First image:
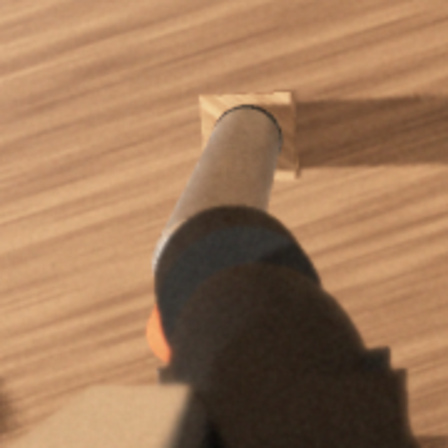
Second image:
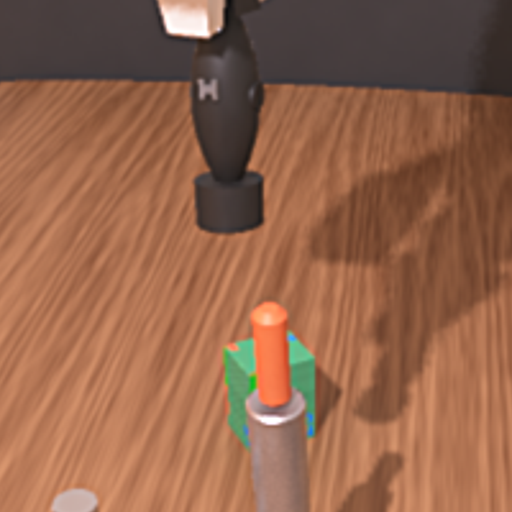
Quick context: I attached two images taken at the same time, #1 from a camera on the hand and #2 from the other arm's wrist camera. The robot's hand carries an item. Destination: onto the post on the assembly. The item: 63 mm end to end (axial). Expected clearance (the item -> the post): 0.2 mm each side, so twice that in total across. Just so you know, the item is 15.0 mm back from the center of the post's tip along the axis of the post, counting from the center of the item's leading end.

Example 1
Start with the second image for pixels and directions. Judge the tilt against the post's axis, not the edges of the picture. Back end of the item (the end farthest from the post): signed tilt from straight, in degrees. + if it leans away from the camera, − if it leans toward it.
11.0°
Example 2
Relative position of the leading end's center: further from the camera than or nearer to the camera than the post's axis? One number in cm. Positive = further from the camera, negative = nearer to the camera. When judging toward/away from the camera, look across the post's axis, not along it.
1.23
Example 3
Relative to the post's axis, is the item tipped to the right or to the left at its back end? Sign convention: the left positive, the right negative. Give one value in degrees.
-1.9
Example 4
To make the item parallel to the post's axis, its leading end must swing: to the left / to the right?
Right
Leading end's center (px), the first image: [230, 279]
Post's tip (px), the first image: [178, 338]
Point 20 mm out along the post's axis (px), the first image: [152, 414]
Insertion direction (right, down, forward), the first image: [0.00, -0.21, 0.98]
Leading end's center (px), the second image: [230, 223]
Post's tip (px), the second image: [269, 308]
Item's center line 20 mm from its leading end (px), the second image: [226, 135]
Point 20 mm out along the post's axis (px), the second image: [264, 229]
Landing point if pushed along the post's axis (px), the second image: [234, 280]
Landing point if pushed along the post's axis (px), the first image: [242, 235]
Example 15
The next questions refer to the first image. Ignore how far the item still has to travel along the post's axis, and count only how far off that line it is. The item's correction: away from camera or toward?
Away from the camera.
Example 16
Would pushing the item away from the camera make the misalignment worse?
No
